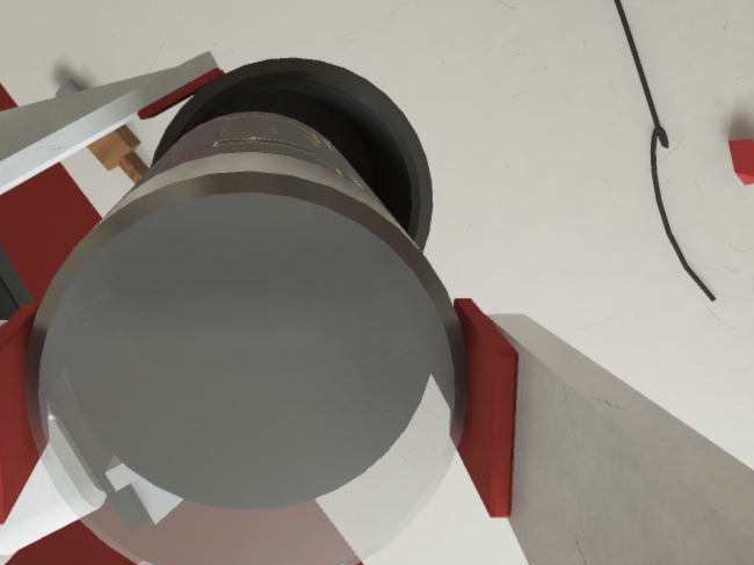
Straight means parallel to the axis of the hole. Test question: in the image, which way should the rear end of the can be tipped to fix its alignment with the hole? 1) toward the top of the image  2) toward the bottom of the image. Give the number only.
1

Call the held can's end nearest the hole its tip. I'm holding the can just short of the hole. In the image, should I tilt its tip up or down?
Down

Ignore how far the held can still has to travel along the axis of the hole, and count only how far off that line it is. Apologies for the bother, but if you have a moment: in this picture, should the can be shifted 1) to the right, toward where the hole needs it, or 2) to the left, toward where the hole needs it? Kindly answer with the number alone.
1

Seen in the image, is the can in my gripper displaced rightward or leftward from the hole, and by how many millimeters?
Leftward, 8.9 mm

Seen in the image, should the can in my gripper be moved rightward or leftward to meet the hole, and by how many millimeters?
Rightward, 8.9 mm

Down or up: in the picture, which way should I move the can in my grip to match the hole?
up

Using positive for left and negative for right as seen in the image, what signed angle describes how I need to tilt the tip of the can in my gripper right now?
3°

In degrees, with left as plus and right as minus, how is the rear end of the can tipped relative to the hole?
+3°
